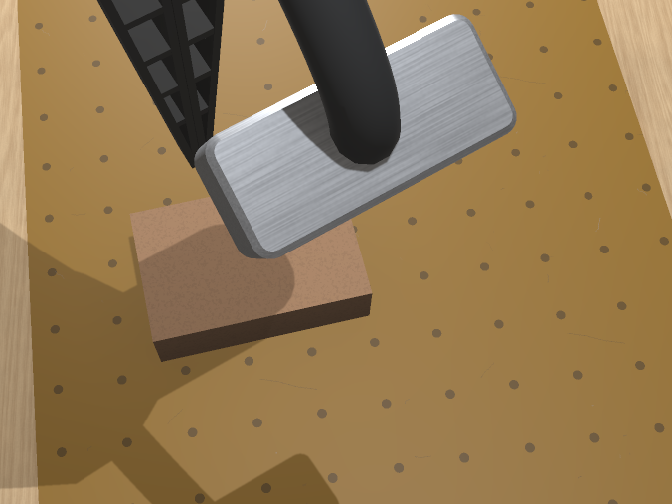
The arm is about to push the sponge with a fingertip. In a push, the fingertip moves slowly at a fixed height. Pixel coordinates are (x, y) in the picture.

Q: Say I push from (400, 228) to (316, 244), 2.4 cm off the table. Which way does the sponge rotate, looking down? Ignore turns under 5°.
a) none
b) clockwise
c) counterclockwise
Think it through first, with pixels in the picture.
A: In the picture, it goes mostly left.
The center of mass is at (250, 264). Projected to the push's height, it's at (249, 257).
The push's line passes through the center of mass.
Pushing left, through the center of mass, slides it with almost no turn.
Answer: a
